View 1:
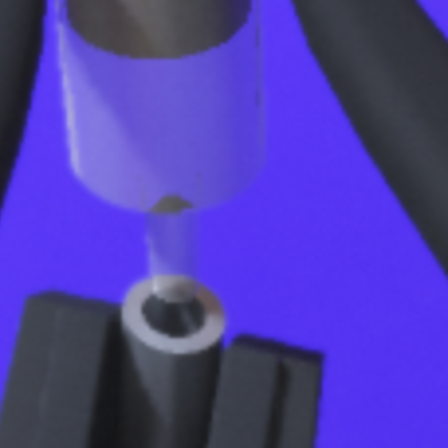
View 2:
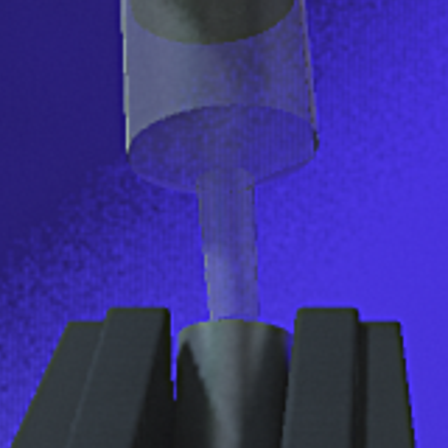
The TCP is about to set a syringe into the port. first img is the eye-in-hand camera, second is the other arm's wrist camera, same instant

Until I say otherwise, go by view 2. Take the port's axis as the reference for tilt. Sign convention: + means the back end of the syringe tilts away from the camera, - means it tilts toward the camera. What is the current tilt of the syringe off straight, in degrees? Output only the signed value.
+4.7
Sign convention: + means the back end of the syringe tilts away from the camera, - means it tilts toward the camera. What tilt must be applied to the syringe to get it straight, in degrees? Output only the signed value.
-4.7
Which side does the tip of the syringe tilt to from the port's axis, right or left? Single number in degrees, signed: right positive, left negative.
6.2
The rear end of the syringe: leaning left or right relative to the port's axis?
left
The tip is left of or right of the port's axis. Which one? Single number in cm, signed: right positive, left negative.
0.0
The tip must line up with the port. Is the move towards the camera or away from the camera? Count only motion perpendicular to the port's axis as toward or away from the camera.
towards
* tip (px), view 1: (176, 288)
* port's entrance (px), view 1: (174, 312)
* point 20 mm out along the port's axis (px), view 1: (185, 160)
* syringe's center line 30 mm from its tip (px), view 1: (158, 28)
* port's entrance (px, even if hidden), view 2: (235, 337)
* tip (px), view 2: (235, 324)
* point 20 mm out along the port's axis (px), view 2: (245, 117)
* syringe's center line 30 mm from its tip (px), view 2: (214, 22)
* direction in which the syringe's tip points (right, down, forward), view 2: [0.11, 0.81, -0.58]
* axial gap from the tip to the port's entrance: 0.2 cm
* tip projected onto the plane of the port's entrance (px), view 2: (234, 343)
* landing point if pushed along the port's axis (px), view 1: (175, 299)
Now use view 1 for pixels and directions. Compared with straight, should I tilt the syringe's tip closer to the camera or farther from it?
Farther from the camera.
